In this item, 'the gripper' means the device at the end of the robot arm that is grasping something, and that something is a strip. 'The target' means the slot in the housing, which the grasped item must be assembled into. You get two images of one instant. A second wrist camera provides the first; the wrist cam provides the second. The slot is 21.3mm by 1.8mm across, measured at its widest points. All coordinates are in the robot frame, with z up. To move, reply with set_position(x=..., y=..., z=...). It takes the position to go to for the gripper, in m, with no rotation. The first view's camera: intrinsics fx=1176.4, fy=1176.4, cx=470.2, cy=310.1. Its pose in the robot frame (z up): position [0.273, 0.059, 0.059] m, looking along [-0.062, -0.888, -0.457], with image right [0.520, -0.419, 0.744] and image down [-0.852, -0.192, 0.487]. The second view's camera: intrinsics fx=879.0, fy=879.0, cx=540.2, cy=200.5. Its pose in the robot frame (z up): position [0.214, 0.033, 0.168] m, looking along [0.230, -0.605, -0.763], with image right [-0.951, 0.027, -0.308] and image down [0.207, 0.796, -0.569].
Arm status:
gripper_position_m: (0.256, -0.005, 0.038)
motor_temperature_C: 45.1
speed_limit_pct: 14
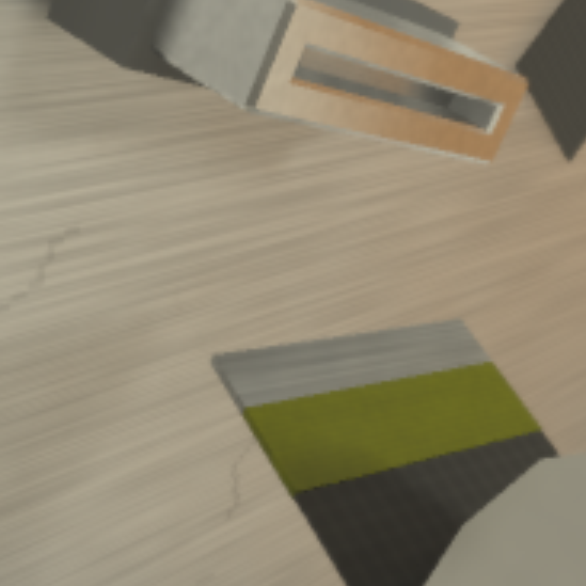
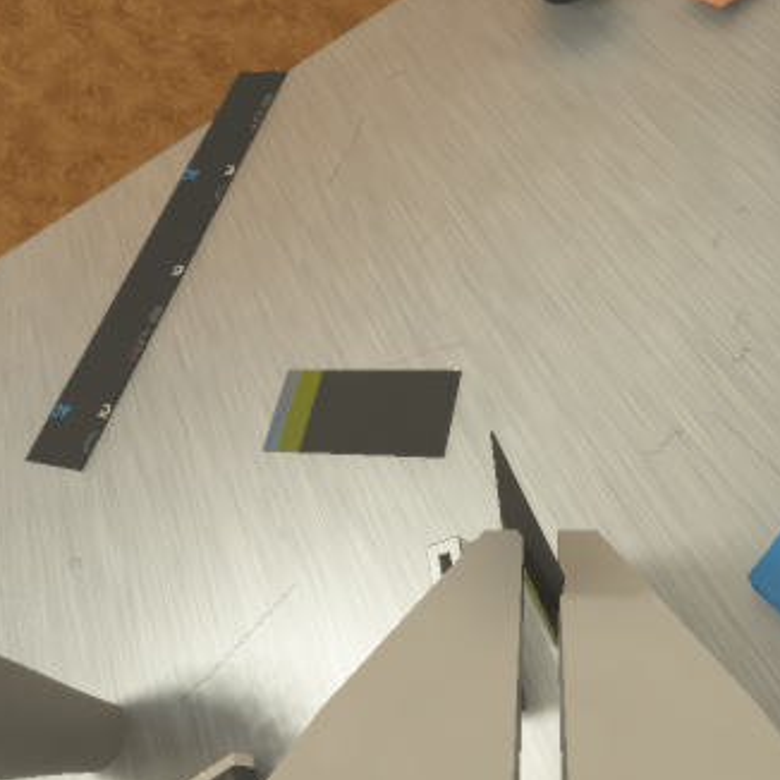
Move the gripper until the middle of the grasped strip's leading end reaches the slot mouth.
set_position(x=0.271, y=-0.003, z=0.034)
